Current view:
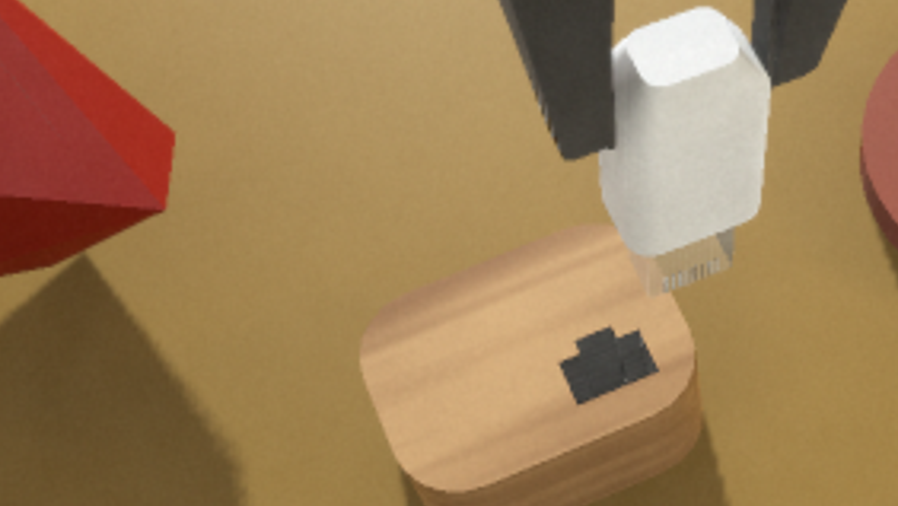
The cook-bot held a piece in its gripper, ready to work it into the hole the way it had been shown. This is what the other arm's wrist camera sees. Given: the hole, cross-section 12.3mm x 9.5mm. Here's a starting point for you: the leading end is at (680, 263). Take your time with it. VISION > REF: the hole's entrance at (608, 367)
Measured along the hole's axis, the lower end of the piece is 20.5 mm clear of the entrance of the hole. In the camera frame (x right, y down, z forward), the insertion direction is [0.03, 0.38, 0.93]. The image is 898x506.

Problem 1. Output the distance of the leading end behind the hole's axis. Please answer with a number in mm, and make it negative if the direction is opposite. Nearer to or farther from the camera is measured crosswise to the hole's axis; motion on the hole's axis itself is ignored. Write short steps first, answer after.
Leading end at (680, 263), hole at (608, 367)
Gap along the axis ≈ 20.5 mm
Pushed straight in, it lands at (690, 334)
Its miss has a component of 16.9 px away from the viewer
Scale that way ≈ 6.4 px/mm
Offset = 16.9 / 6.4 = 2.6 mm
Answer: 2.6

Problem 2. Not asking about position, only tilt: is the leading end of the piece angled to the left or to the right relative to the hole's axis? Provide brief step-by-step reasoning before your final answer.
Leading end at (680, 263)
30 mm back along its center line: (681, 126)
If it were straight, that would be at (663, 132)
The difference has a component of 19.6 px to the right
At about 8.94 px/mm, that's 19.6 / 8.94 = 2.2 mm
Its top leans asin(2.2 / 30) = 4° that way, so its leading end points to the left
Answer: left
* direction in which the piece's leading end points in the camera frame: [-0.03, 0.40, 0.91]
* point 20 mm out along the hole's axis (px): (591, 300)
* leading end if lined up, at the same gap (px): (591, 298)
